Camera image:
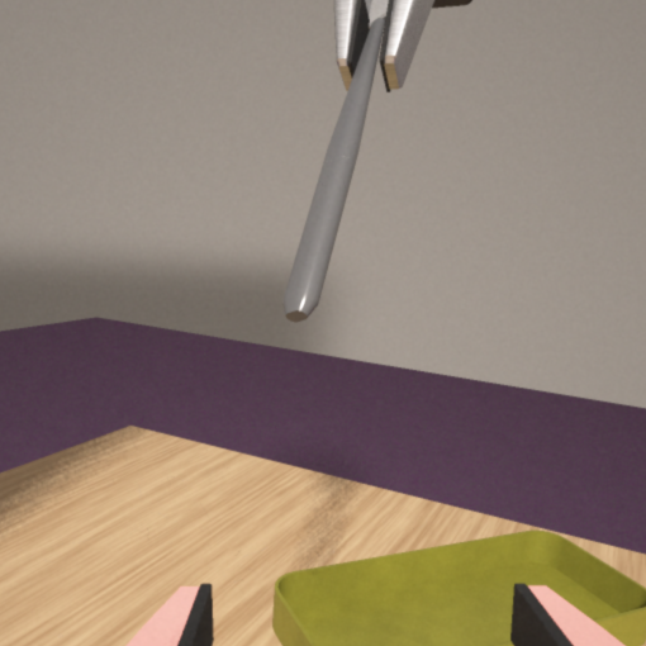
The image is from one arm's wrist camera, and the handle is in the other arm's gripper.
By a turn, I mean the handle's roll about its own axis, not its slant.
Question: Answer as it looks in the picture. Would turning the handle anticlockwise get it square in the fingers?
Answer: No
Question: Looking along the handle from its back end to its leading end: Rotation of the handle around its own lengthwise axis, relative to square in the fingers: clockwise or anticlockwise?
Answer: Clockwise
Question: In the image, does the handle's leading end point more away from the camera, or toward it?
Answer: Toward
